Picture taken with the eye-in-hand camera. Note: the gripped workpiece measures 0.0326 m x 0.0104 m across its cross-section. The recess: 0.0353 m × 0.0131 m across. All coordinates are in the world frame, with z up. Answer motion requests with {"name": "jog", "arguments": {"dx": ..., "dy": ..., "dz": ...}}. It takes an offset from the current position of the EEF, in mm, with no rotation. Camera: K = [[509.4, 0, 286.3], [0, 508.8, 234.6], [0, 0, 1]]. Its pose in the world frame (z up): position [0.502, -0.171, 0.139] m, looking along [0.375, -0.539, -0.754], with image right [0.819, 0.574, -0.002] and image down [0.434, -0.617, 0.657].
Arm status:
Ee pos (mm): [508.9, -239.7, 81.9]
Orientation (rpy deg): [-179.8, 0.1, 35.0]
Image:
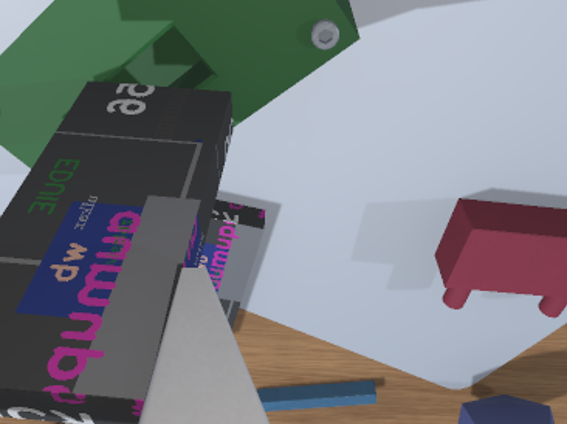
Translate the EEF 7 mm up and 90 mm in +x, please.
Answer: {"name": "jog", "arguments": {"dx": 90.0, "dy": 0.0, "dz": 7.0}}
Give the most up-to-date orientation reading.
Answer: [-179.8, 0.1, 35.0]
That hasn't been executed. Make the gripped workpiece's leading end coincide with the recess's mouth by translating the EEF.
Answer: {"name": "jog", "arguments": {"dx": -5.7, "dy": -2.6, "dz": -2.0}}
